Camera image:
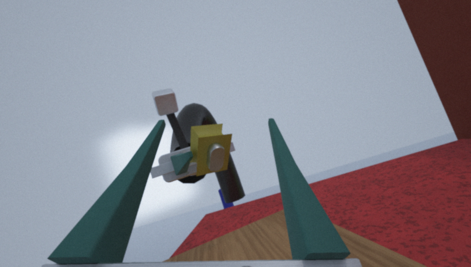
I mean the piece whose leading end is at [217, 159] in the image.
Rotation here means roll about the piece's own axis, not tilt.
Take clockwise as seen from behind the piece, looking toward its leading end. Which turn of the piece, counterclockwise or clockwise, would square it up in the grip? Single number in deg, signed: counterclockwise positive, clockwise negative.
-11

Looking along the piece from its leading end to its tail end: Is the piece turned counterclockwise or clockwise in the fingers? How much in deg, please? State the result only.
clockwise, 11°

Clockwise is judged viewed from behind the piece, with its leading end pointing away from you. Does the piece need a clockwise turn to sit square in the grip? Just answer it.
yes
